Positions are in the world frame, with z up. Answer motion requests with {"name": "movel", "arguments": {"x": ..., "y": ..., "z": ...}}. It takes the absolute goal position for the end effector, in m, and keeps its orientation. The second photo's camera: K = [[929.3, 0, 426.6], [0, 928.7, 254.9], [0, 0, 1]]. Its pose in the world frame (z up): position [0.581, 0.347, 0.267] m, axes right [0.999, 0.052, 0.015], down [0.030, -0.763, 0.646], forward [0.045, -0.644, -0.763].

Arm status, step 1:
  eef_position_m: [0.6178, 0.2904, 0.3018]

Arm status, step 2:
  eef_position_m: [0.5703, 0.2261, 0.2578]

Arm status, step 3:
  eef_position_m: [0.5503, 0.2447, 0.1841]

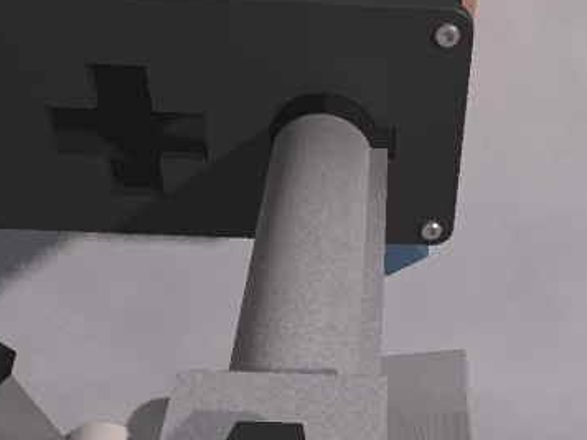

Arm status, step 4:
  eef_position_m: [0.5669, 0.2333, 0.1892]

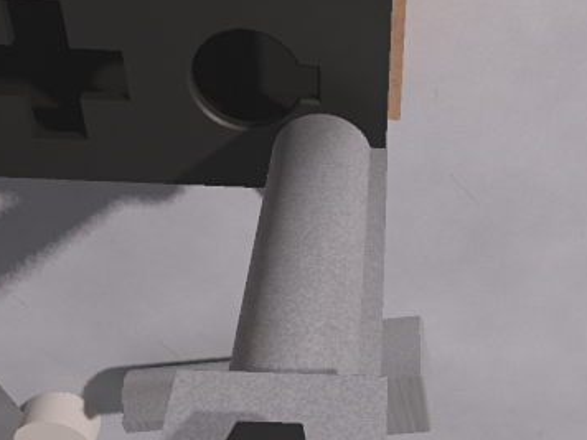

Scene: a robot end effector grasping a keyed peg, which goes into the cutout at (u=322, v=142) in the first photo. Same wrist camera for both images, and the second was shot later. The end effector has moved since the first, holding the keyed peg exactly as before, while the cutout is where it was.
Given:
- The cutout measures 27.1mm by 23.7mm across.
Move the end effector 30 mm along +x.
{"name": "movel", "arguments": {"x": 0.5969, "y": 0.2333, "z": 0.1892}}

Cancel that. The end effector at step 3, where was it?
[0.5503, 0.2447, 0.1841]
